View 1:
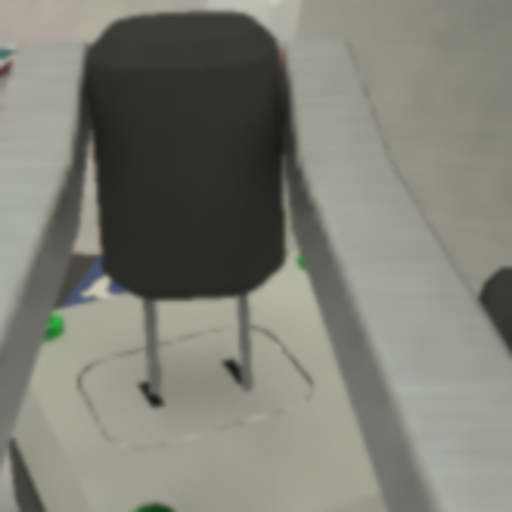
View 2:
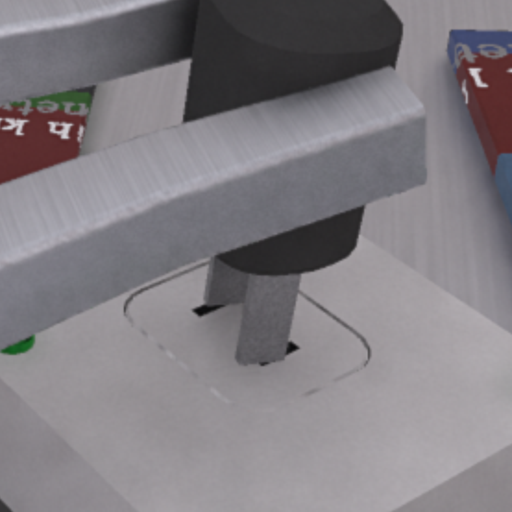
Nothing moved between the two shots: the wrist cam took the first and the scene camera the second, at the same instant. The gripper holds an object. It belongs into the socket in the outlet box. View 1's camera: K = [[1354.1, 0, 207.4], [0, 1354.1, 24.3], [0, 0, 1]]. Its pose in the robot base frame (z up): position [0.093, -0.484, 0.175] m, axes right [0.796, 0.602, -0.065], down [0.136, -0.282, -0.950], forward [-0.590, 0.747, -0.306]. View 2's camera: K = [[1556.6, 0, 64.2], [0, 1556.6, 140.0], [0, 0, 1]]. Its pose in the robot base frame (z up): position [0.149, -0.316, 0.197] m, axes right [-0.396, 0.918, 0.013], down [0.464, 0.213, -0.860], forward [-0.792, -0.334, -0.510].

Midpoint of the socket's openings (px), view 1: (194, 382)
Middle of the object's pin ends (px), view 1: (201, 382)
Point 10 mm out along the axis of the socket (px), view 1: (189, 319)
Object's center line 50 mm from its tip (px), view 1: (181, 34)
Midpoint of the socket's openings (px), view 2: (245, 328)
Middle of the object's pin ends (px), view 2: (242, 331)
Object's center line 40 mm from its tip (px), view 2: (290, 66)
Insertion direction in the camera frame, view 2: [-0.01, 0.86, 0.51]
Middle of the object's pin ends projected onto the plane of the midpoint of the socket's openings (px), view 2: (242, 334)
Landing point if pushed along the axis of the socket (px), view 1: (201, 385)
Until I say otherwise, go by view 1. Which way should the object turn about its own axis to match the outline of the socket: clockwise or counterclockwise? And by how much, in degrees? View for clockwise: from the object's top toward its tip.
Counterclockwise, 21°
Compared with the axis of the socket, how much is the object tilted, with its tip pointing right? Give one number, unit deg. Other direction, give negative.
-1
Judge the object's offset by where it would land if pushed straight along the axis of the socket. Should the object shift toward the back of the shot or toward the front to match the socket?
Toward the back
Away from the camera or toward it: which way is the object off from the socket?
toward
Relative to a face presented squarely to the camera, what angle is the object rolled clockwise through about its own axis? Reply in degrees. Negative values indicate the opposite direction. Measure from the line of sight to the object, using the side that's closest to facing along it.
1
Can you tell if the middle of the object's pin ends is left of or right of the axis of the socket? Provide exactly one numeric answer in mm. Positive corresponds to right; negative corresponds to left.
1
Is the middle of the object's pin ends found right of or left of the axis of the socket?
Right
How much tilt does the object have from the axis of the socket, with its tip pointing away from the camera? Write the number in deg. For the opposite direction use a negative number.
-4
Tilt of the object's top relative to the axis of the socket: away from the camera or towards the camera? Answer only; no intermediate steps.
Away
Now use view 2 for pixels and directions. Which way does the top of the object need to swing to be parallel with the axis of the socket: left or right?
Left
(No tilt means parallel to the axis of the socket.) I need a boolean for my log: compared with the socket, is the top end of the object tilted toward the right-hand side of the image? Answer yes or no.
yes
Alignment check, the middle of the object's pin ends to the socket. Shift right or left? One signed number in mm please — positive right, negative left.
0
